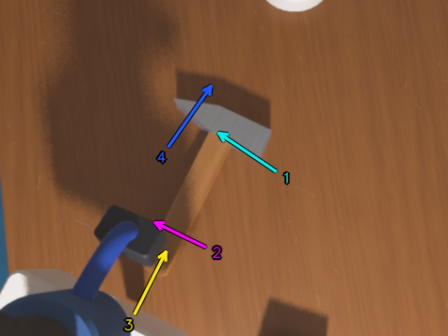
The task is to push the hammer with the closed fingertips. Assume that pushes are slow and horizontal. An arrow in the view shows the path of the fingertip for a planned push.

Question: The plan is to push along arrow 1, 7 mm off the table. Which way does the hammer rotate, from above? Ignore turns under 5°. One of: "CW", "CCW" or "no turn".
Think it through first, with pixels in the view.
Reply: The push goes from (275, 171) to (219, 133).
In the view, it goes mostly left.
The center of mass is at (225, 135).
The push's line passes through the center of mass.
Pushing left, through the center of mass, slides it with almost no turn.
Answer: no turn
